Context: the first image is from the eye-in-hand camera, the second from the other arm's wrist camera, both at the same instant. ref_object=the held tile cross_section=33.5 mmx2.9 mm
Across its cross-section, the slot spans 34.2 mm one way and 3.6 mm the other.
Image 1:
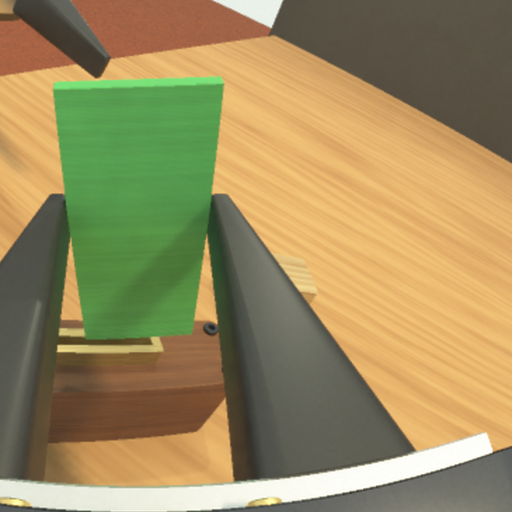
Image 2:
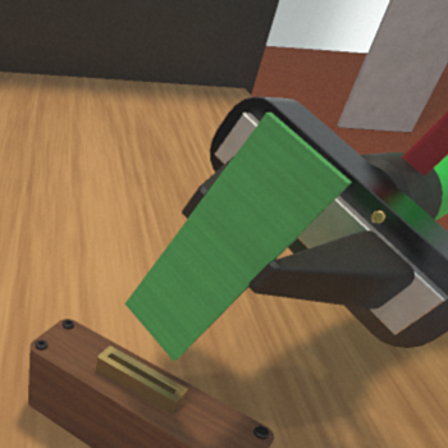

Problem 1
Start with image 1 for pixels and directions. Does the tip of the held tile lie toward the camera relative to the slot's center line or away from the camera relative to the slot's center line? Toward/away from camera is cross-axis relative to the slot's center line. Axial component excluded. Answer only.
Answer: toward

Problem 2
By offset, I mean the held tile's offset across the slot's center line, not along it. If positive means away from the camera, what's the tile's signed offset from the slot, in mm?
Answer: -5.3 mm

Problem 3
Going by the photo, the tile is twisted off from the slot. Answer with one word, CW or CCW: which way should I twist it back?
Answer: CCW

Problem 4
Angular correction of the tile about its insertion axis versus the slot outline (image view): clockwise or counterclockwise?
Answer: counterclockwise

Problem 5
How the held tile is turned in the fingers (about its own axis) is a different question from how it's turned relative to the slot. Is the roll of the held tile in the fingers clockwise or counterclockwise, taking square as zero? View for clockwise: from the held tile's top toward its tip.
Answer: counterclockwise

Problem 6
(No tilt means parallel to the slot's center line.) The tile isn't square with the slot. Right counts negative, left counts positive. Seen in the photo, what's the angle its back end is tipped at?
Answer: 14°

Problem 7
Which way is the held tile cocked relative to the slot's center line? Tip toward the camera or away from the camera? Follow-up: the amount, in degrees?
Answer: away, 15°

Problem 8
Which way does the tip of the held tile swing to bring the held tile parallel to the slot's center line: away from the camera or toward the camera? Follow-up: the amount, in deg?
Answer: toward, 15°
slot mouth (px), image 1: (106, 340)
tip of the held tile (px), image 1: (138, 334)
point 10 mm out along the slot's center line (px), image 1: (114, 323)
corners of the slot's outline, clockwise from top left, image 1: (57, 335), (150, 336), (152, 344), (58, 344)
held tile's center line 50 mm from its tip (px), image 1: (138, 232)
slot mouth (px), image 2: (141, 372)
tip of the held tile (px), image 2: (150, 331)
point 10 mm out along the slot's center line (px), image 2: (145, 356)
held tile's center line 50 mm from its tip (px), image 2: (220, 249)
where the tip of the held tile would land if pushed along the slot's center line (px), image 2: (143, 357)
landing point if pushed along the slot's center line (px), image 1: (124, 361)

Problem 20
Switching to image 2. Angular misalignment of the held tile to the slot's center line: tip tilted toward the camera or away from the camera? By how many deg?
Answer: away, 3°

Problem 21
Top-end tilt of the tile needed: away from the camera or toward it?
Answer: The top end needs tilting 3° away from the camera.
